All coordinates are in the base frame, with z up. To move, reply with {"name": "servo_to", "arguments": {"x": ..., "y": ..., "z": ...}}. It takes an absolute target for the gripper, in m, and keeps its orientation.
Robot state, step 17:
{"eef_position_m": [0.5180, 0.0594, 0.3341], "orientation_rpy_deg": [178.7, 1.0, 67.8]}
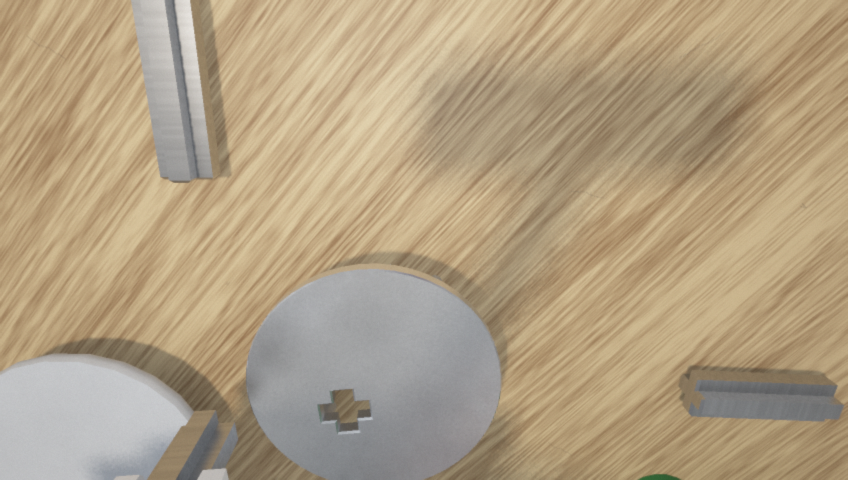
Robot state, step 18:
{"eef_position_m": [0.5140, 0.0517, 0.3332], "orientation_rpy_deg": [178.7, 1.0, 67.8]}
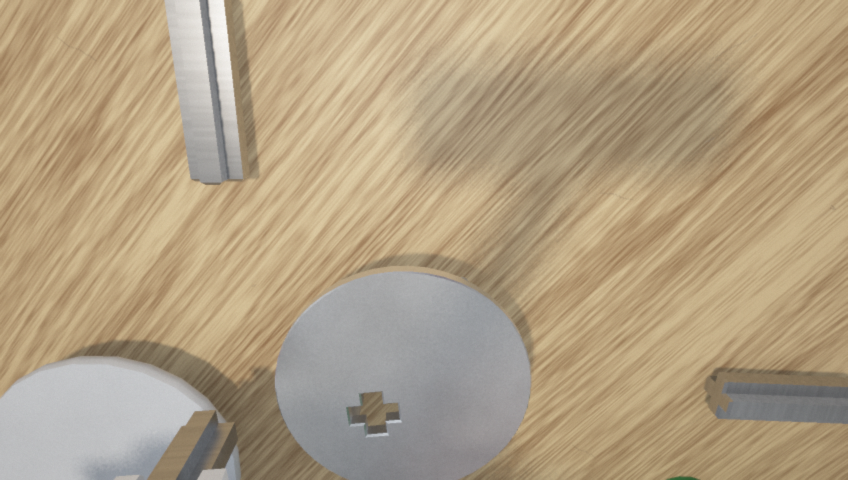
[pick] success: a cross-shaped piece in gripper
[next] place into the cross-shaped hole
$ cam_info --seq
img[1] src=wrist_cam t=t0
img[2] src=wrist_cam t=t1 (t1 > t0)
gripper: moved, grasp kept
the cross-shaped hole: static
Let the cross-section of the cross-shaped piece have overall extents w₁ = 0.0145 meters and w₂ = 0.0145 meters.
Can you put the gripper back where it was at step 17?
{"name": "servo_to", "arguments": {"x": 0.5180, "y": 0.0594, "z": 0.3341}}
